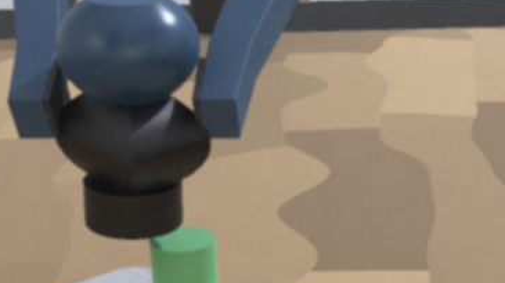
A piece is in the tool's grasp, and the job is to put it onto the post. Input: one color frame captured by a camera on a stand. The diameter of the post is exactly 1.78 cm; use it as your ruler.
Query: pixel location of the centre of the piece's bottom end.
(134, 221)
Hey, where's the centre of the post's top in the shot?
(182, 239)
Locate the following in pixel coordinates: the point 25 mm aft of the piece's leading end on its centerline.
(130, 128)
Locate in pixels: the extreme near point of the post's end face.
(183, 251)
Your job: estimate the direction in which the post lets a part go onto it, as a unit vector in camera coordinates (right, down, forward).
[0.05, 0.87, 0.49]
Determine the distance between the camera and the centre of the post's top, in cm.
31.4 cm
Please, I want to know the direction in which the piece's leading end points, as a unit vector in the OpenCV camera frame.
[0.00, 0.87, 0.49]
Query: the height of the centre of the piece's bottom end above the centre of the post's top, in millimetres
6
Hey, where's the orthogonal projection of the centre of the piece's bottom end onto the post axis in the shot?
(180, 216)
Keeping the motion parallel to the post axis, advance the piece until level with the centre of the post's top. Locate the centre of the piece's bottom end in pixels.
(136, 244)
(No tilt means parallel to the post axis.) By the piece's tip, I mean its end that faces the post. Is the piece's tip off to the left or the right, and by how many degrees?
The left, 3°
